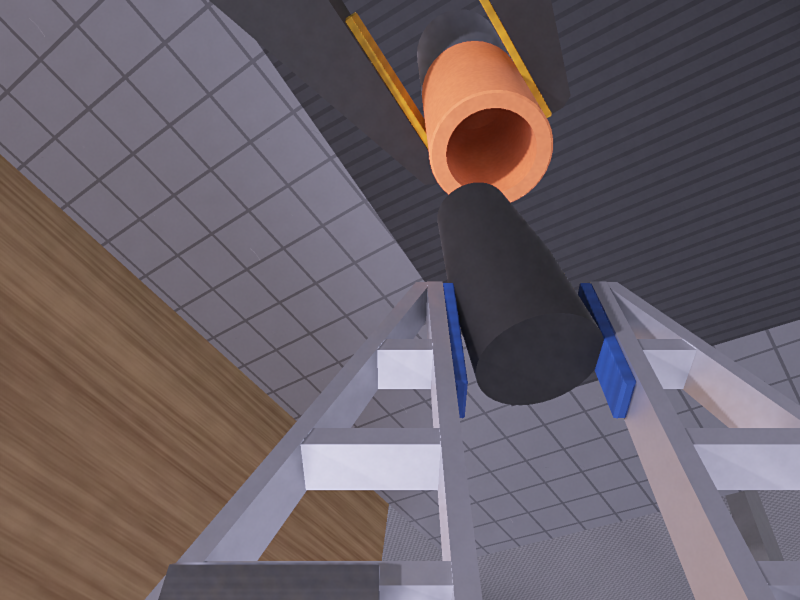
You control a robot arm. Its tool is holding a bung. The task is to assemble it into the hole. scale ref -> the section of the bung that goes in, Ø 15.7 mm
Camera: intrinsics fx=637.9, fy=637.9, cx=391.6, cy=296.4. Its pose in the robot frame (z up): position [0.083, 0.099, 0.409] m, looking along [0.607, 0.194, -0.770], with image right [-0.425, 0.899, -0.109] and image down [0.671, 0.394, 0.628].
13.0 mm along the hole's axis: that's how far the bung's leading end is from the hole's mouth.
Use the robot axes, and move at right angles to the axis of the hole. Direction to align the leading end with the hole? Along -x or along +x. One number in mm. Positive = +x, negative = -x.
-6.7

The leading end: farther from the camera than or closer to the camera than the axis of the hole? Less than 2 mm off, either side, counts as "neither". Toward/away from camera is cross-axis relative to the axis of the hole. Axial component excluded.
Farther

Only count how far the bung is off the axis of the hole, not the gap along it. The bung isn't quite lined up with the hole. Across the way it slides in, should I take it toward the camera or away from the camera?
toward

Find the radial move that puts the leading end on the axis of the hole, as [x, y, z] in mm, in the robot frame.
[-6.7, 1.6, -0.9]

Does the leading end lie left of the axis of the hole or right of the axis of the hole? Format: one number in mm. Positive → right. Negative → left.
-5.8

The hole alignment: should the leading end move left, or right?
Right

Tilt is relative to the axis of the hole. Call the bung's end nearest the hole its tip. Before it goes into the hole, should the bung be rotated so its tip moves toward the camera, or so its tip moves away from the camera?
It should be rotated so its tip moves away from the camera.

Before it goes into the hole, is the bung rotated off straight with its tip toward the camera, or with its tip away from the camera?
It's rotated with its tip toward the camera.

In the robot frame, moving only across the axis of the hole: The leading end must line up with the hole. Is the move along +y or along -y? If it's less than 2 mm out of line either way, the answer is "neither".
neither

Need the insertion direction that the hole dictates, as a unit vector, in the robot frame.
[0.12, -0.06, -0.99]
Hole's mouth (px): (491, 152)
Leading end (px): (472, 213)
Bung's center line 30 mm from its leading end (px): (530, 340)
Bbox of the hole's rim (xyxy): [446, 108, 536, 193]
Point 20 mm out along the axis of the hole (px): (508, 203)
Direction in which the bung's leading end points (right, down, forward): [-0.16, -0.65, 0.74]
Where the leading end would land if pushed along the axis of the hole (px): (464, 180)
